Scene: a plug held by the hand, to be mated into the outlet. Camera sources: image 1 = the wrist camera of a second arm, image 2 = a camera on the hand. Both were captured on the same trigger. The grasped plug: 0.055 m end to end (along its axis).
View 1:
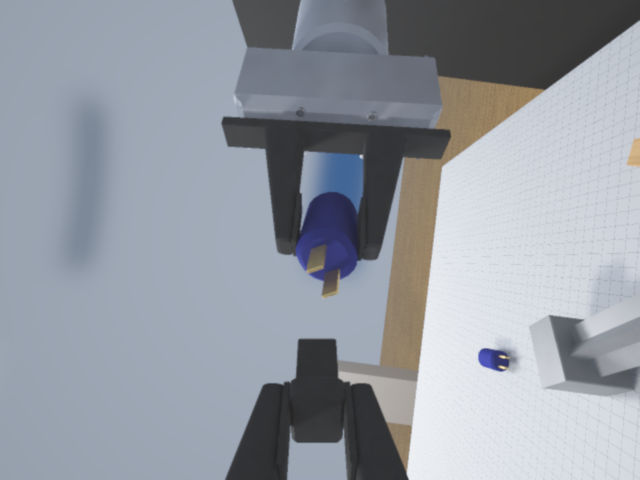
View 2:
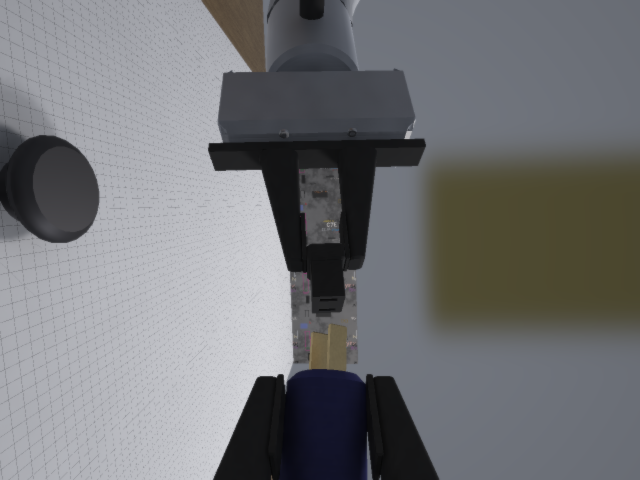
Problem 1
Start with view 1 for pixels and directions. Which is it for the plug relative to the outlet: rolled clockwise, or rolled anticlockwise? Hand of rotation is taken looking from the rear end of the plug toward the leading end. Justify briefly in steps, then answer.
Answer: Across its leading end, its midline runs from (314, 285) to (330, 280)
Matched to the outlet, that would run from (313, 282) to (330, 283)
So it's rolled about 26° clockwise
Answer: clockwise

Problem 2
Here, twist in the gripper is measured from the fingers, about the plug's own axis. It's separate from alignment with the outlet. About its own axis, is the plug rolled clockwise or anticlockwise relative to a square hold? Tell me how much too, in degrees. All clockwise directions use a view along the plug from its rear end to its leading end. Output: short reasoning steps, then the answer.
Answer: Across its leading end, its midline runs from (314, 285) to (330, 280)
Square in the fingers, that would run from (313, 282) to (330, 283)
So it's rolled about 29° clockwise
Answer: 29° clockwise

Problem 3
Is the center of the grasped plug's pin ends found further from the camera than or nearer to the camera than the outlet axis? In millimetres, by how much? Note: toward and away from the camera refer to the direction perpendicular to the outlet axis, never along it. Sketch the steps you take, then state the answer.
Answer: View 1: leading end at (322, 283), outlet at (317, 359)
View 2: leading end at (328, 329), outlet at (327, 305)
Let g be the gap along the axis, d the offset away from view 1's camera, and s the offset to the right in view 1
s ≈ 2.2 mm
In view 1 it looks 26.7 mm out along the axis: 0.77 g - 0.64 d + 0.01 s = 26.7
In view 2 it looks 8.3 mm out along the axis: 0.95 g + 0.32 d - 0.03 s = 8.3
Solving: g = 16.3 mm, d = -22.1 mm
Answer: 22.1 mm nearer

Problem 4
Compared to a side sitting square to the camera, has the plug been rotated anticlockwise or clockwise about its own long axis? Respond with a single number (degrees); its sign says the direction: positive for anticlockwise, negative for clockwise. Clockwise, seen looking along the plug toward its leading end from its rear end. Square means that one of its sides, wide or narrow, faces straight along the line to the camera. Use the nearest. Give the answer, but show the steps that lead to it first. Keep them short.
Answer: Across its leading end, its midline runs from (314, 285) to (330, 280)
Square to the camera, that would run from (313, 281) to (330, 284)
So it's rolled about 33° clockwise
Answer: -33

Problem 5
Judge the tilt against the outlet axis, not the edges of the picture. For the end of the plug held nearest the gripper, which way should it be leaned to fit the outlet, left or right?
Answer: left

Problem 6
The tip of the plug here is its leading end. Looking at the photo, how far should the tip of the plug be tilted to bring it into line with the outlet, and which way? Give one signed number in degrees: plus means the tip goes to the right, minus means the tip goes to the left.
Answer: 6°

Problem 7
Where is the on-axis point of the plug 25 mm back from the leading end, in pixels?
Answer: (328, 246)

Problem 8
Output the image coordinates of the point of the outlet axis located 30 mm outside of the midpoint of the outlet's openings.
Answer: (317, 303)

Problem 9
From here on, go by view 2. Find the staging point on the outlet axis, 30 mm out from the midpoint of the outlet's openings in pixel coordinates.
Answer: (332, 380)

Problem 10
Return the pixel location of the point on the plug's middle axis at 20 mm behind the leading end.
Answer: (325, 390)

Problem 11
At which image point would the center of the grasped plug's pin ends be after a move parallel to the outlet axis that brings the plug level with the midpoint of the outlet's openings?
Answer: (325, 285)

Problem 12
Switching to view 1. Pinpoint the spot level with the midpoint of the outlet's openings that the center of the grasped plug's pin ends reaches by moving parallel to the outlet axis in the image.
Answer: (323, 313)

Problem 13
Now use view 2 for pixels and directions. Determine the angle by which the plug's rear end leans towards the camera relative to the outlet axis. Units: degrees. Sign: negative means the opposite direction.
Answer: 1

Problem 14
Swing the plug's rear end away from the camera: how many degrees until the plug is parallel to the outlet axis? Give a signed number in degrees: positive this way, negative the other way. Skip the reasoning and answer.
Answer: 1
